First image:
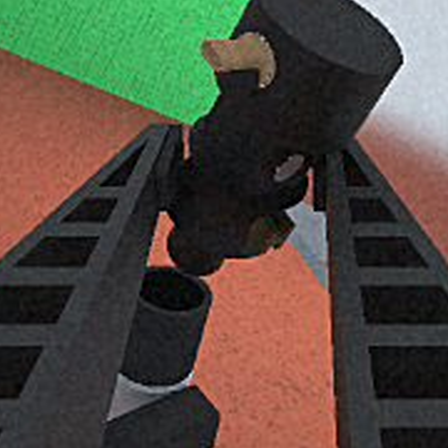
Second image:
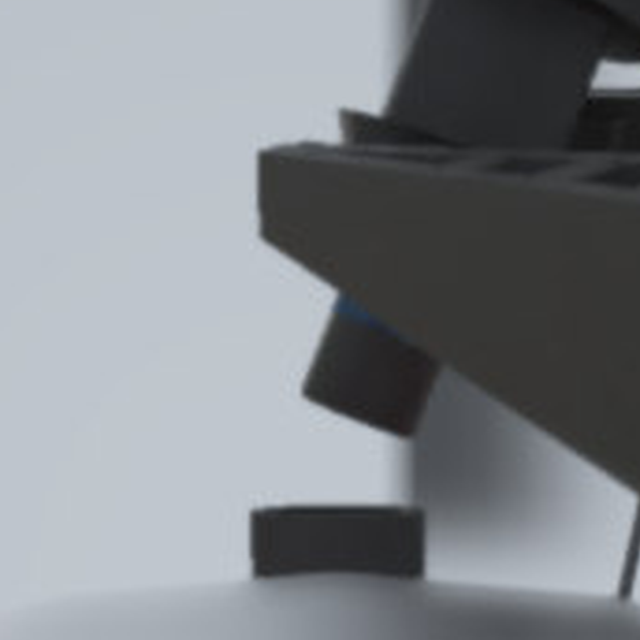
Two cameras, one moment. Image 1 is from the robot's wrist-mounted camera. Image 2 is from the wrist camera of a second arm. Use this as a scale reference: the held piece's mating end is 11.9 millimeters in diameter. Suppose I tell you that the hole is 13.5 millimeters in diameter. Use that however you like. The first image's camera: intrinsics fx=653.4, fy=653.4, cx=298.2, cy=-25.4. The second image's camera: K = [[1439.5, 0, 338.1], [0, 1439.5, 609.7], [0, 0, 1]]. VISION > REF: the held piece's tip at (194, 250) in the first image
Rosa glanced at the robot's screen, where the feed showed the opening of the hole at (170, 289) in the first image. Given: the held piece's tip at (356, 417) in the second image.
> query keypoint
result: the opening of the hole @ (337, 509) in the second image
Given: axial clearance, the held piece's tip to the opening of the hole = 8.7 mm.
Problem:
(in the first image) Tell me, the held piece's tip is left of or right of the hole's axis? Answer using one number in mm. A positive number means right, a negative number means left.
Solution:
2

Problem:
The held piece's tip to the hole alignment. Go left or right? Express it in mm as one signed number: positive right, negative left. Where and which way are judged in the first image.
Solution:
-2

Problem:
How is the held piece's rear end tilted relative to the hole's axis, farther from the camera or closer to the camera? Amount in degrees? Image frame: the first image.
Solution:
Closer, 19°

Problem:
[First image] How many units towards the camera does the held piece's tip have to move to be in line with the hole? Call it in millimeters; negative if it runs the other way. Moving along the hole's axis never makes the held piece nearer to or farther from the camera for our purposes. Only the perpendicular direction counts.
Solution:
0

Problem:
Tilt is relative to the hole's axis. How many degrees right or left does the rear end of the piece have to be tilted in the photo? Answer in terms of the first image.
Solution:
12° left.

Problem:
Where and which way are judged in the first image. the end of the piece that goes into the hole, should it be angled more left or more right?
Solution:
right
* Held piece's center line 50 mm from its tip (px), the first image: (313, 50)
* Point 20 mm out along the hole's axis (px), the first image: (197, 192)
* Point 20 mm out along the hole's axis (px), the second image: (337, 295)
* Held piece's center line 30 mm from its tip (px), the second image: (477, 109)
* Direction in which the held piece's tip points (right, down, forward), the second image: [-0.36, 0.91, 0.20]
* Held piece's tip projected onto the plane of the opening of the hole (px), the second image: (356, 508)
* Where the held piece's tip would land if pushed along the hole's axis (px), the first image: (182, 292)

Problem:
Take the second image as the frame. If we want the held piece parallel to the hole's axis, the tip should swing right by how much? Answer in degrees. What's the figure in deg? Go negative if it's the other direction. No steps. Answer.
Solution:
22

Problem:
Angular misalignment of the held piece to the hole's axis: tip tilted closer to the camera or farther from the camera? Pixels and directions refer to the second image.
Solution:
Farther

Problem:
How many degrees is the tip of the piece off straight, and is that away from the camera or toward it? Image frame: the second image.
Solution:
4°, away from the camera
